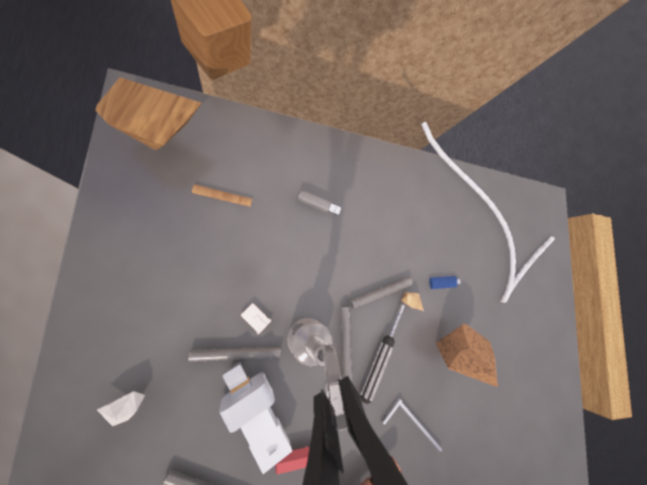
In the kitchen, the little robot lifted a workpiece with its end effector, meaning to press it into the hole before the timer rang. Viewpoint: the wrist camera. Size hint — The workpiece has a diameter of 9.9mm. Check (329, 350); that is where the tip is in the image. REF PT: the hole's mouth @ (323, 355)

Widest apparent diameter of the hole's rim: 14 px
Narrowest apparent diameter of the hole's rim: 12 px
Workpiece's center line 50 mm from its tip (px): (335, 386)
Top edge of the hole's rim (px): (323, 348)
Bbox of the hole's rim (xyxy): [317, 348, 330, 362]
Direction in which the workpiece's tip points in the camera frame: [-0.09, -0.01, 1.00]
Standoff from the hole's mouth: 3.6 mm
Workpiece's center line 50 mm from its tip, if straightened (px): (353, 372)
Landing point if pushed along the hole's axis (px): (327, 348)
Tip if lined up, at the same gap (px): (325, 356)
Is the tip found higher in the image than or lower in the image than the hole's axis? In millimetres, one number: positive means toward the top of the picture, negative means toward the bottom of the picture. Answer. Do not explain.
+4.6
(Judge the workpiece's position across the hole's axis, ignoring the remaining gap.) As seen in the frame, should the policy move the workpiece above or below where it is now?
Below
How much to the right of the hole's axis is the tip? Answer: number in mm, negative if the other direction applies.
+3.1
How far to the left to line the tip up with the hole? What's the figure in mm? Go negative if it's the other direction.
+3.1
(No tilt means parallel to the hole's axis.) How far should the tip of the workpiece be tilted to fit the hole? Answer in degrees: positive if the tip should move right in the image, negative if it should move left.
-13°
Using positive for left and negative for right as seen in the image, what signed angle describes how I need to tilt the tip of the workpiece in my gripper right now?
13°
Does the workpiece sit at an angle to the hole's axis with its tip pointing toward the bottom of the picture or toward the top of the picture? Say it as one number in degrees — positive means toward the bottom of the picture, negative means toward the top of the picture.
-9
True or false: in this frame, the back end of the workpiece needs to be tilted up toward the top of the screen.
True
